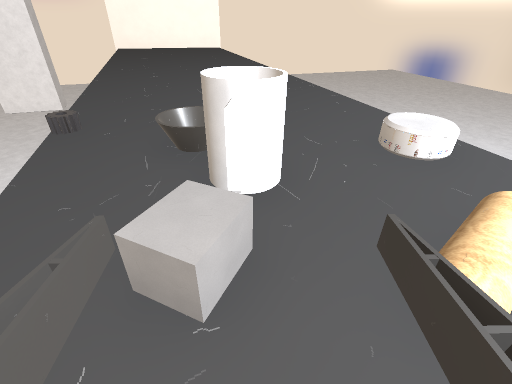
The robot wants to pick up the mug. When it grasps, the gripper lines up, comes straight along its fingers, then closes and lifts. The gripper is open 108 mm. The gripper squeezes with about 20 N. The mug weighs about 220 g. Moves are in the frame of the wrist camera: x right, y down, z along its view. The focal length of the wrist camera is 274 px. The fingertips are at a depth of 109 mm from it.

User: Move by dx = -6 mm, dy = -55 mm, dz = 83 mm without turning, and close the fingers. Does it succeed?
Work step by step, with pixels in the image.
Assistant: Open fingertips: (164, 135) and (318, 136)
Their height above the table: 69 mm
Way in: clear.
Between the pads: nothing. They close 4 mm short of it.
Answer: No.
